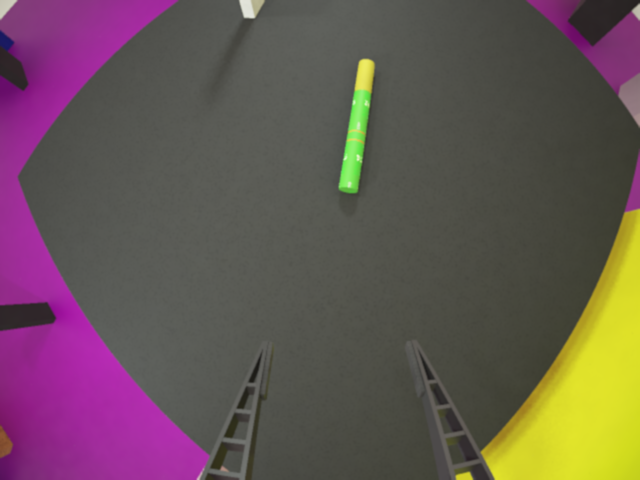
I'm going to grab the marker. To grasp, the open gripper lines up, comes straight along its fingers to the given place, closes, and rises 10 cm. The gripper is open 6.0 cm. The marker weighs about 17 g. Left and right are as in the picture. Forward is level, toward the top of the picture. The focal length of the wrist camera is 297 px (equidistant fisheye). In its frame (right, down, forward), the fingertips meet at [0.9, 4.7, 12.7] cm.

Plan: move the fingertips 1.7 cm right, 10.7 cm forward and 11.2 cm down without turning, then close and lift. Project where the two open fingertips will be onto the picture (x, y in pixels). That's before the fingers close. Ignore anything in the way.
[315, 184] and [384, 186]

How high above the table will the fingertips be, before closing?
0.9 cm

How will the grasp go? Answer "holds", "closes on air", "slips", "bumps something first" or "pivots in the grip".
holds

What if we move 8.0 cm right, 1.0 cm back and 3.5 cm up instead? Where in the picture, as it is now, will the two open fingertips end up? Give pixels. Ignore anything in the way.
[479, 382] and [581, 357]

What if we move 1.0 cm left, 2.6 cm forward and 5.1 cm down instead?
[270, 282] and [367, 283]

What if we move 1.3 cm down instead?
[277, 338] and [398, 338]

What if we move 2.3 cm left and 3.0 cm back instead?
[228, 401] and [354, 406]
